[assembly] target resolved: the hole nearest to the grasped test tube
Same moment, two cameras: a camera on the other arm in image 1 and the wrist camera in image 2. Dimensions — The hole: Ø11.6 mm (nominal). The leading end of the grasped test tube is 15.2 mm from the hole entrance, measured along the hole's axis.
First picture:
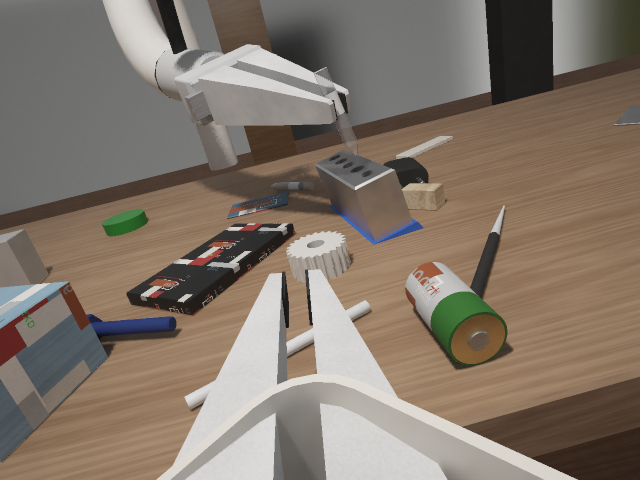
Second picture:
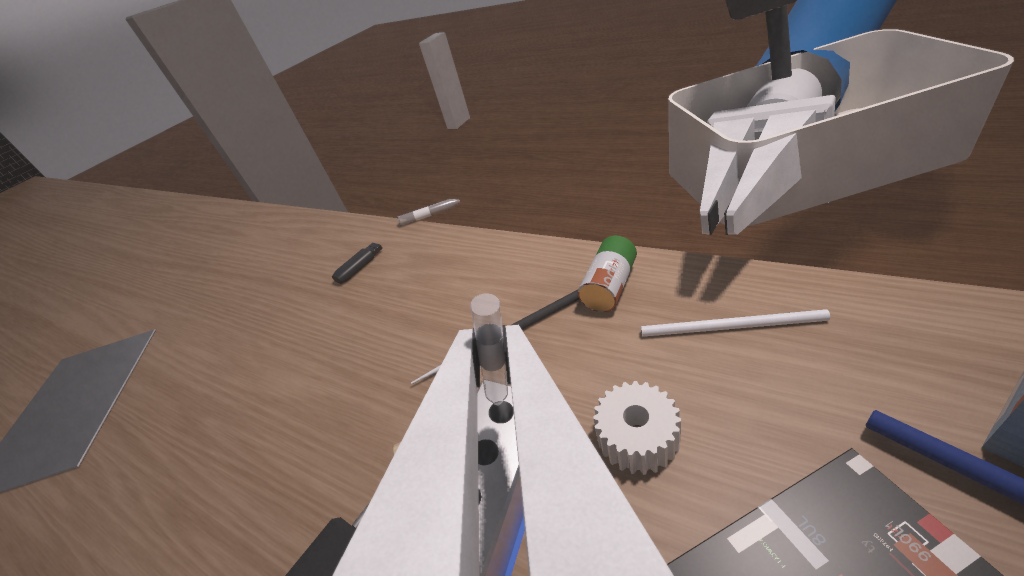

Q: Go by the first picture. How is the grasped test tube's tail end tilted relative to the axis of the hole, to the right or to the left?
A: left
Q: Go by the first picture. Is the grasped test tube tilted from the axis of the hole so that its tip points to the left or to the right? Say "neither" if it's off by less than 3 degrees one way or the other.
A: neither
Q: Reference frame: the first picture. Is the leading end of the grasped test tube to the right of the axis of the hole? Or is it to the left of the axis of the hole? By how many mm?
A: left, 2.6 mm
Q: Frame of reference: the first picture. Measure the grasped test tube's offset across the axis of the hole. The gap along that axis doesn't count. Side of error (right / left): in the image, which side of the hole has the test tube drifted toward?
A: Left
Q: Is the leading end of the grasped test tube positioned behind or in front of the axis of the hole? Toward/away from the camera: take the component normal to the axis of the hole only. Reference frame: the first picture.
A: behind
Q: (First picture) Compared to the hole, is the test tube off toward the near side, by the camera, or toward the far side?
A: Toward the far side, 3.8 mm.
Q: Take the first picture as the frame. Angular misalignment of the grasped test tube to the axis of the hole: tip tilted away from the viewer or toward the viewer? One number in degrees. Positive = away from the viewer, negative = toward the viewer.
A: -1
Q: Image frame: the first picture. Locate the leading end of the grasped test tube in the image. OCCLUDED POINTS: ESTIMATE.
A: (355, 154)
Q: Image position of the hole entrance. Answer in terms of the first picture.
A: (366, 173)
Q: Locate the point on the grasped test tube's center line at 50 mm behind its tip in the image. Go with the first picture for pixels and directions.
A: (327, 87)
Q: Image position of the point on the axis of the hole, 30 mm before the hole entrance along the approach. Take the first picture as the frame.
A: (352, 135)
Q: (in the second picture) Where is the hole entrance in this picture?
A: (501, 412)
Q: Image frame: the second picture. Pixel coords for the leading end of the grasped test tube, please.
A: (497, 403)
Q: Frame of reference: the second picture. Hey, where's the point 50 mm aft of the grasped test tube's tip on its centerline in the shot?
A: (488, 327)
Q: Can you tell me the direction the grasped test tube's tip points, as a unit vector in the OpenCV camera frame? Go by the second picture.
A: [0.03, 0.68, 0.73]
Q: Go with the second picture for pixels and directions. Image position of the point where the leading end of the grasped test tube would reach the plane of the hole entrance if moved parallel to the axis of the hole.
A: (500, 421)
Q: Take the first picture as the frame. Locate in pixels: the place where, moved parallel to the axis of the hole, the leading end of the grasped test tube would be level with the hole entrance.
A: (362, 173)
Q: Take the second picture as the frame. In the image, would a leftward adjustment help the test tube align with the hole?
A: No
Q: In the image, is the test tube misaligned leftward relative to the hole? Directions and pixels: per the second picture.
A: Yes
